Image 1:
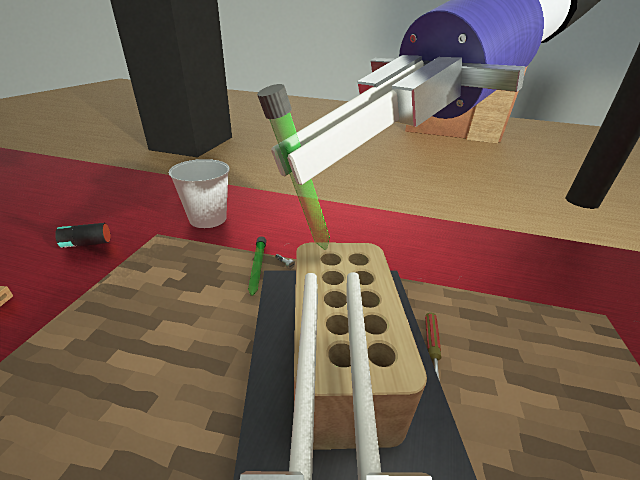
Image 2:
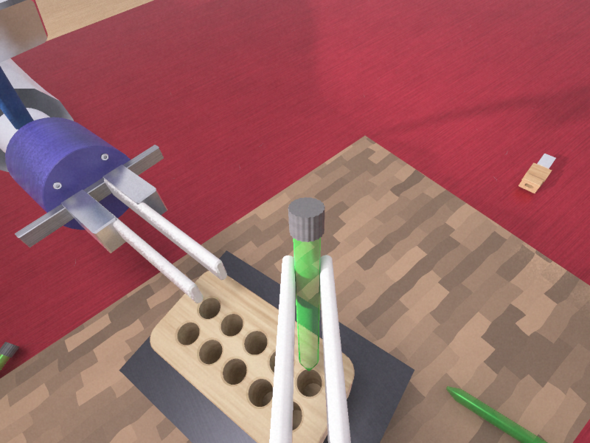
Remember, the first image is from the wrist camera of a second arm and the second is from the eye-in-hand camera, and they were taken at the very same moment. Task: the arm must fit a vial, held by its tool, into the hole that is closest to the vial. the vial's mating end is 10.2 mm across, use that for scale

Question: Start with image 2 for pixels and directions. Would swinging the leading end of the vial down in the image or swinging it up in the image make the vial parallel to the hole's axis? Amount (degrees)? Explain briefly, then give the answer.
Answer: Leading end at (308, 368)
50 mm back along its center line: (308, 305)
If it were straight, that would be at (301, 342)
The difference has a component of 38.4 px up in the image
At about 2.36 px/mm, that's 38.4 / 2.36 = 16.3 mm
Its top leans asin(16.3 / 50) = 19° that way, so its leading end points down in the image
Final answer: up, 19°

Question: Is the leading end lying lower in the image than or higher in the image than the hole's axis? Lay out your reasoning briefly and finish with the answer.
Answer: Leading end at (308, 368), hole at (309, 382)
Gap along the axis ≈ 9.7 mm
Pushed straight in, it lands at (310, 372)
Its miss has a component of 9.9 px up in the image
Scale that way ≈ 2.0 px/mm
Offset = 9.9 / 2.0 = 5.0 mm
Final answer: higher

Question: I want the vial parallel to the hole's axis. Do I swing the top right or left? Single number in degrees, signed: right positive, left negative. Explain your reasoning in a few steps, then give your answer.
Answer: Leading end at (308, 368)
50 mm back along its center line: (308, 305)
If it were straight, that would be at (301, 342)
The difference has a component of 6.4 px right
At about 2.38 px/mm, that's 6.4 / 2.38 = 2.7 mm
Its top leans asin(2.7 / 50) = 3° that way, so its leading end points left
Final answer: -3
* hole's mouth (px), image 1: (330, 258)
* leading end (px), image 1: (325, 248)
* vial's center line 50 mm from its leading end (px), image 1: (303, 185)
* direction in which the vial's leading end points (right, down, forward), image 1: [0.25, 0.70, 0.66]
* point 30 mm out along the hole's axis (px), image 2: (305, 370)
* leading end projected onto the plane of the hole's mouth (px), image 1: (324, 260)
